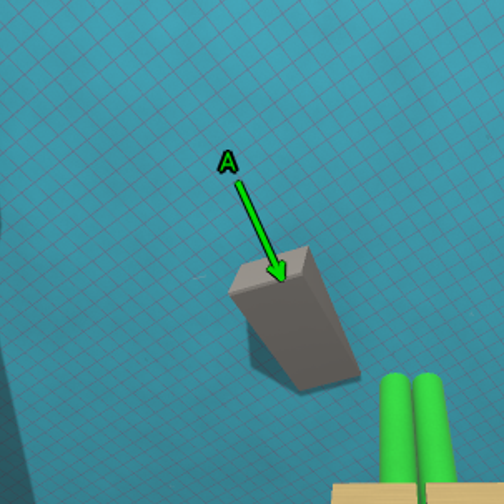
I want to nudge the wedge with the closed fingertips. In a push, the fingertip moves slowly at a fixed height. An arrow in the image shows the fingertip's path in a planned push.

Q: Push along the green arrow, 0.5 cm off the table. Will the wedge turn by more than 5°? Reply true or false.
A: false
